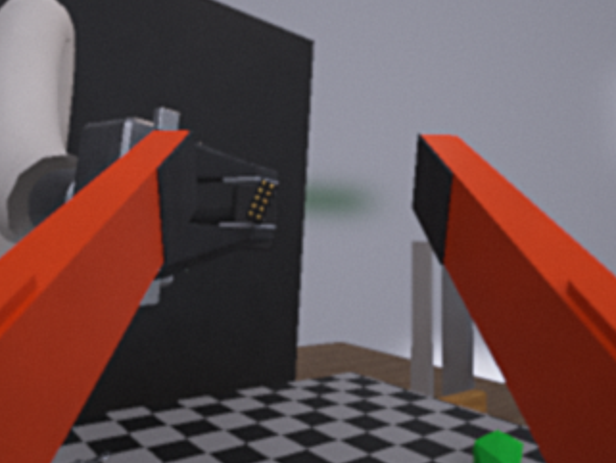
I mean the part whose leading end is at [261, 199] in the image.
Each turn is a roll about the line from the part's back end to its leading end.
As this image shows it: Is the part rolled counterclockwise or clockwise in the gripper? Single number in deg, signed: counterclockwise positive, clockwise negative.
-19
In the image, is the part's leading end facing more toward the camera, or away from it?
Toward
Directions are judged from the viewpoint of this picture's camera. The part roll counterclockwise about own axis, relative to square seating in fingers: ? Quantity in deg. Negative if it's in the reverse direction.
-19
